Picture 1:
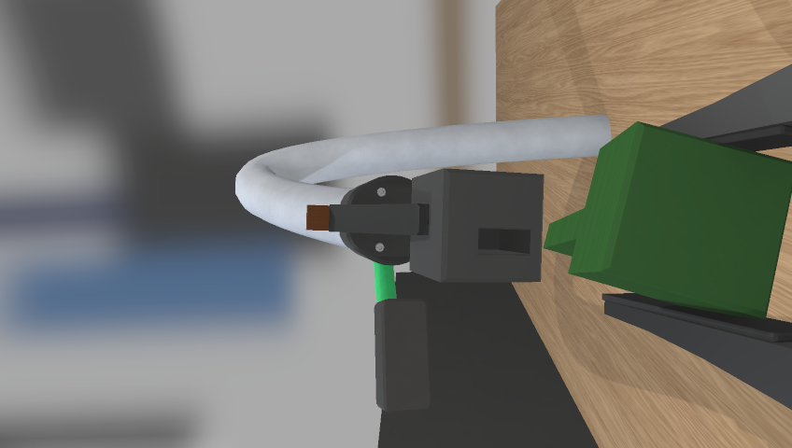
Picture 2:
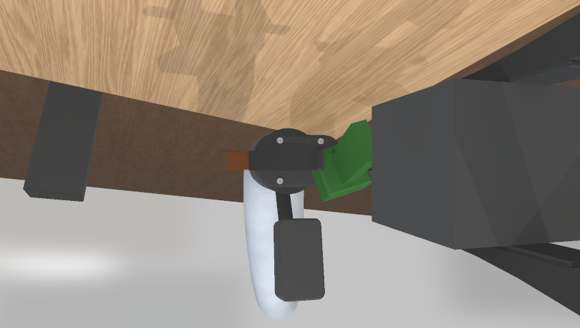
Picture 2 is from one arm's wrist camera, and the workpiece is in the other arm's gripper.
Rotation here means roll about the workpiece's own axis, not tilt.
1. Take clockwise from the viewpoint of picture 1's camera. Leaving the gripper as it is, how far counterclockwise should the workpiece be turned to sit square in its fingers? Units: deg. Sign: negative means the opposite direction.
15
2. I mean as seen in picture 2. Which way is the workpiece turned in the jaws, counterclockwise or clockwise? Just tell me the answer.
Counterclockwise
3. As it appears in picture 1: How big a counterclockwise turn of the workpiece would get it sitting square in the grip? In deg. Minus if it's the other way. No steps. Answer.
15
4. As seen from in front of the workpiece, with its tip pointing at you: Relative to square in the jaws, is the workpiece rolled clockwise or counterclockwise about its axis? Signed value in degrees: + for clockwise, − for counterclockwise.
-15
